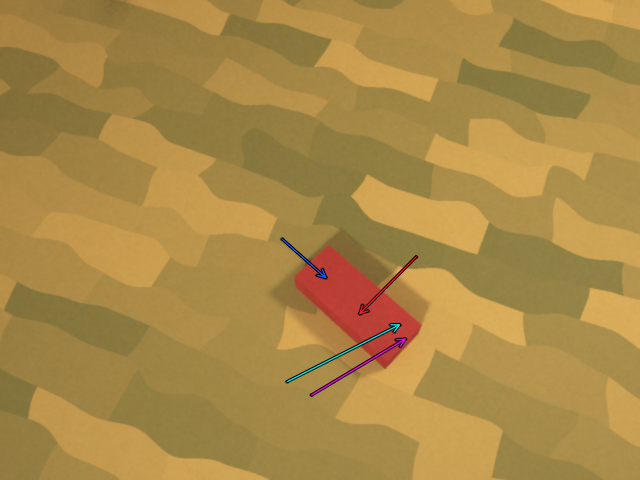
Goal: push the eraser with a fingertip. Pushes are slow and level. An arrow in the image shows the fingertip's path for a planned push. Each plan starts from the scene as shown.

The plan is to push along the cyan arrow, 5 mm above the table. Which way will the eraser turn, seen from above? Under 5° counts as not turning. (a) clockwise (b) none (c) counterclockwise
c

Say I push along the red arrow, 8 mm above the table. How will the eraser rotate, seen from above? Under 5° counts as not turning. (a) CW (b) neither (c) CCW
a

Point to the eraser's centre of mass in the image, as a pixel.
[356, 305]
